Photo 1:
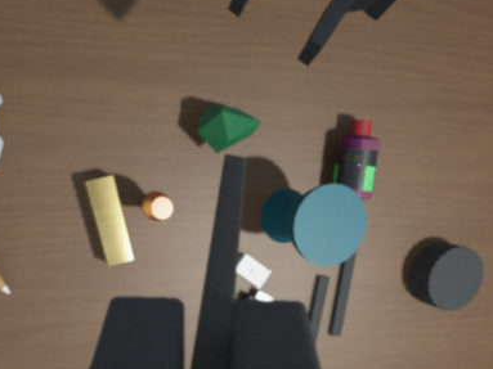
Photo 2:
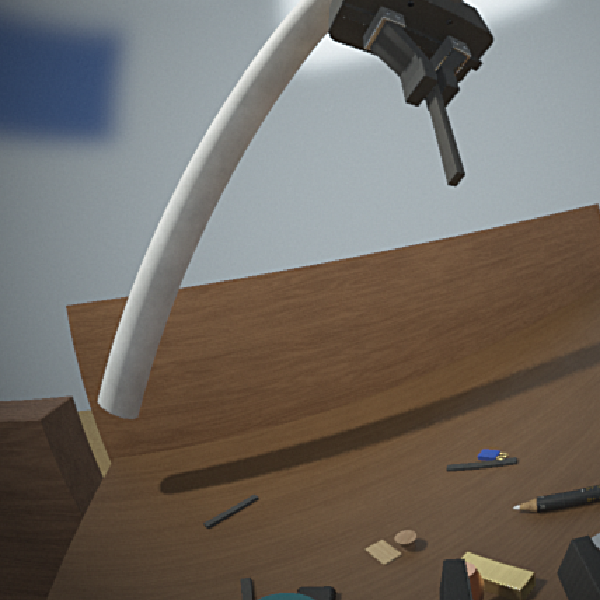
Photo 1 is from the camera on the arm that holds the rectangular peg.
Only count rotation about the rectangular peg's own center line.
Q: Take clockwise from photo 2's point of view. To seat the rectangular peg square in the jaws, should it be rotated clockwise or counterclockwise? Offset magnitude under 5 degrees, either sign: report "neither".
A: Clockwise
